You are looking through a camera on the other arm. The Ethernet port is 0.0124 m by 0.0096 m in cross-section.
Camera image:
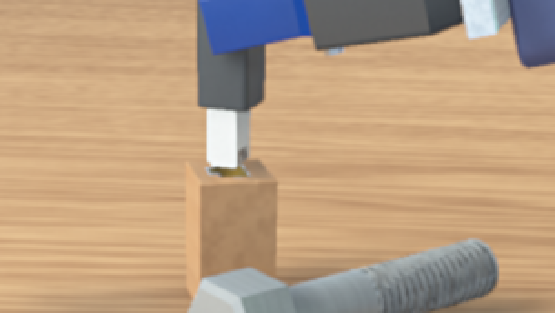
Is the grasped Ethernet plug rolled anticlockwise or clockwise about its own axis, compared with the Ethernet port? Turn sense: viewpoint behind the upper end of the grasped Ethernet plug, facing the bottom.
Clockwise
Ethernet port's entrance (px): (230, 170)
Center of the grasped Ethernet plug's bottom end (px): (230, 161)
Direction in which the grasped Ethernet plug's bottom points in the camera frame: [-0.03, 0.90, 0.43]
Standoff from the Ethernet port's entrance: 2.3 mm
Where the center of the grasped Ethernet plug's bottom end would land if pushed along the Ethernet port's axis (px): (230, 170)
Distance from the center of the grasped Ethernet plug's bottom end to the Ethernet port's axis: 0.0 mm
